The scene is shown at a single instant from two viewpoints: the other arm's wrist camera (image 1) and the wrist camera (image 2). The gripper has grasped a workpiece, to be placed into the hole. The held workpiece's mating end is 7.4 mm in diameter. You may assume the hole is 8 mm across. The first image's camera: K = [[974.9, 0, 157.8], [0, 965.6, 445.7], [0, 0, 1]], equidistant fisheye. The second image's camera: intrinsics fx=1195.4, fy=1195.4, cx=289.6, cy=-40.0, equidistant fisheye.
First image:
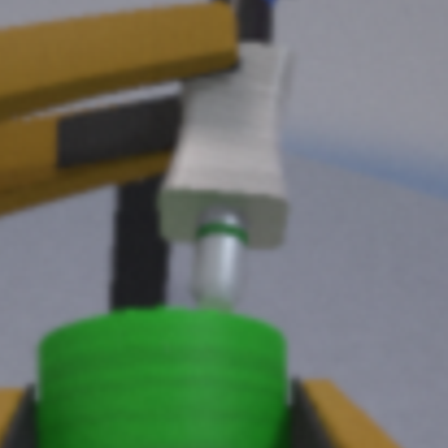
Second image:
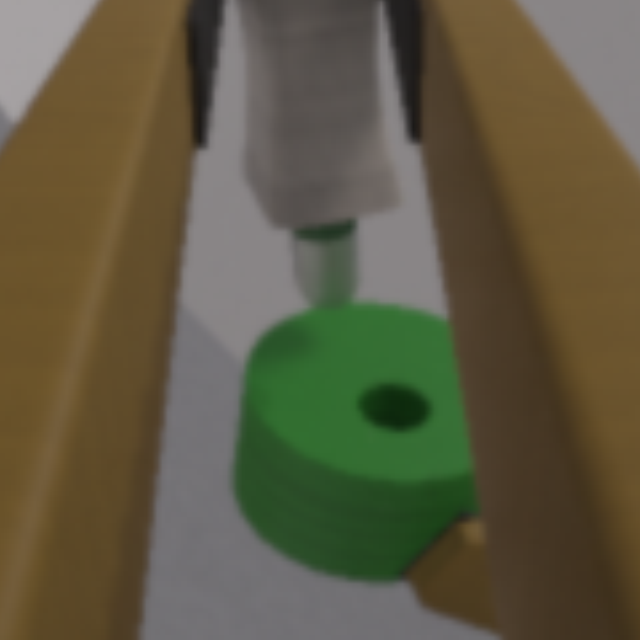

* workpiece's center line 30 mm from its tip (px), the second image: (308, 44)

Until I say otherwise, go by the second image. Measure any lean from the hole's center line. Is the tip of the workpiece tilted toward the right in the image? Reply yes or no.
yes

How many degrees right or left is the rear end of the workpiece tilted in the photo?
12° left.
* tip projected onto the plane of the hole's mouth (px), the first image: (217, 356)
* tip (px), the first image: (215, 306)
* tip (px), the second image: (330, 298)

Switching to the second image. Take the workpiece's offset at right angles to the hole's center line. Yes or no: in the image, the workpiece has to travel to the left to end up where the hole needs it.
No

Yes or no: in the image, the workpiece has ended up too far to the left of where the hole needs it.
Yes
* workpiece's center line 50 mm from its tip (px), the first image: (238, 40)
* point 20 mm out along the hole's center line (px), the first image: (128, 206)
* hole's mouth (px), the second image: (394, 405)

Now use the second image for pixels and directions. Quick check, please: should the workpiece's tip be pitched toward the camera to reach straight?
No

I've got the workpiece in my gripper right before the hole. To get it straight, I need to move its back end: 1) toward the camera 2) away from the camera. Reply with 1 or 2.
1
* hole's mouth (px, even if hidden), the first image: (131, 348)

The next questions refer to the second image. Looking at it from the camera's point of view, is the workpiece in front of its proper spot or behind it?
behind

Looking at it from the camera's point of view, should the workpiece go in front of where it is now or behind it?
front
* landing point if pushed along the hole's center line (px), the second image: (322, 347)
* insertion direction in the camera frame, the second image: [-0.11, 0.94, 0.33]
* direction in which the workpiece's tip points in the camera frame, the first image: [-0.11, 0.94, -0.34]
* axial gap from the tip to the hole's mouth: 7.0 mm

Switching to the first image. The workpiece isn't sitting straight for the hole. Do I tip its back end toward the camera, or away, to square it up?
Toward

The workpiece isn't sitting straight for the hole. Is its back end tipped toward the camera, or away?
Away
